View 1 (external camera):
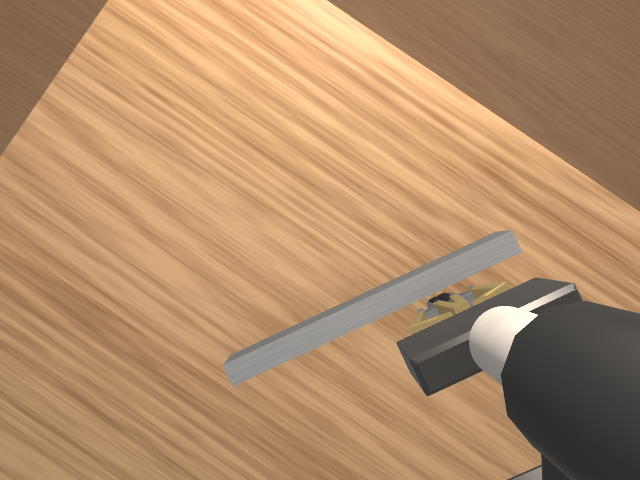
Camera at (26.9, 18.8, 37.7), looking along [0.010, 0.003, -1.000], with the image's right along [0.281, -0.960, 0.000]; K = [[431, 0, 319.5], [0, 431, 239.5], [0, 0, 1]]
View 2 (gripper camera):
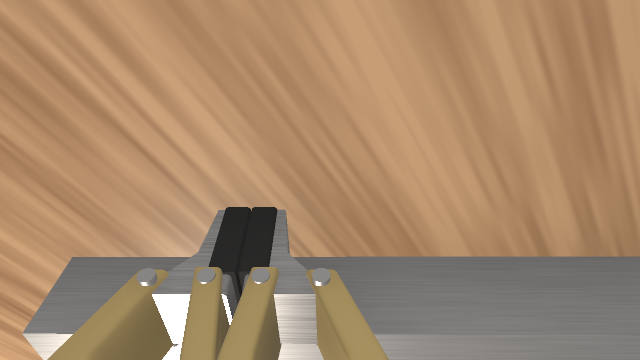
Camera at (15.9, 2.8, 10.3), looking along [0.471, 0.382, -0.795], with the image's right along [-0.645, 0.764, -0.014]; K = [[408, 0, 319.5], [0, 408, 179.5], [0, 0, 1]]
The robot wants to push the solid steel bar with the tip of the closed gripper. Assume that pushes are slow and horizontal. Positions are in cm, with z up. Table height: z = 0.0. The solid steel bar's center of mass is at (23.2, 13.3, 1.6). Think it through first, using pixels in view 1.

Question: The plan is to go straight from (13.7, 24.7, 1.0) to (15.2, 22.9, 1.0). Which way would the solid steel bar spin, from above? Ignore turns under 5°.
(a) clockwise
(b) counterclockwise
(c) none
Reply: Center of mass: (370, 305)
Path: (208, 374) to (234, 363)
The line of the push goes through the center of mass.
That leaves almost no lever to turn it.
Answer: c
